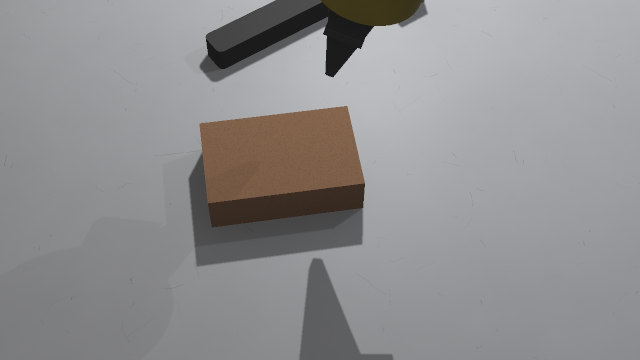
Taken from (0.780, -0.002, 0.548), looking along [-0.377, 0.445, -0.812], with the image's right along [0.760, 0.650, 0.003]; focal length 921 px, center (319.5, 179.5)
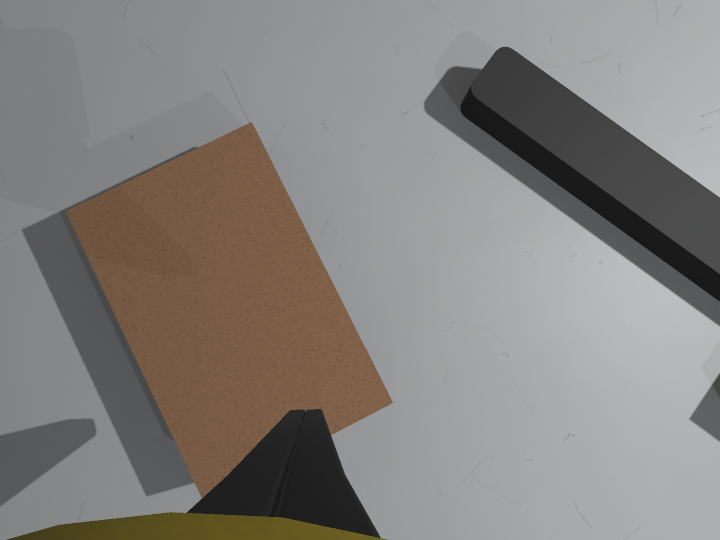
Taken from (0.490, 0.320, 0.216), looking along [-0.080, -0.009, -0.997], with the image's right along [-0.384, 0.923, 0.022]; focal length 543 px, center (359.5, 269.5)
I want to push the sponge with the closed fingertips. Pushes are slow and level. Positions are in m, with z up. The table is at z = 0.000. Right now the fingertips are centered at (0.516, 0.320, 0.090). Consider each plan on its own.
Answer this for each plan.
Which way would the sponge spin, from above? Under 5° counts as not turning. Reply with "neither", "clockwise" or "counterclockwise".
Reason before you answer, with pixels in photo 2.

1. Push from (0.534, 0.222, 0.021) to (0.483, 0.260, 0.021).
Center of mass: (237, 306)
Path: (46, 322) to (202, 231)
Looking along the push, its line passes 0.029 m left of the center of mass.
Pushing on the left turns it clockwise.
Answer: clockwise

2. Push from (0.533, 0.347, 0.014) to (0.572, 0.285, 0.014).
Center of mass: (237, 306)
Path: (371, 449) to (171, 486)
Looking along the push, its line passes 0.060 m left of the center of mass.
Pushing on the left turns it clockwise.
Answer: clockwise

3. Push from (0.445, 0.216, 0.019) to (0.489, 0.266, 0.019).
Center of mass: (237, 306)
Path: (137, 91) to (213, 254)
Looking along the push, its line passes 0.001 m left of the center of mass.
That leaves almost no lever to turn it.
Answer: neither

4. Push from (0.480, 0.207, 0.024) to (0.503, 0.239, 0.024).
Center of mass: (237, 306)
Path: (66, 165) to (123, 259)
Looking along the push, its line passes 0.024 m right of the center of mass.
Pushing on the right turns it counterclockwise.
Answer: counterclockwise

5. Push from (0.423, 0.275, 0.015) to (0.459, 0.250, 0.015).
Center of mass: (237, 306)
Path: (307, 104) to (209, 164)
Looking along the push, its line passes 0.051 m right of the center of mass.
Pushing on the right turns it counterclockwise.
Answer: counterclockwise

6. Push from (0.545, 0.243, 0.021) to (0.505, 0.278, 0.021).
Center of mass: (237, 306)
Path: (86, 375) to (224, 306)
Looking along the push, its line passes 0.002 m left of the center of mass.
That leaves almost no lever to turn it.
Answer: neither
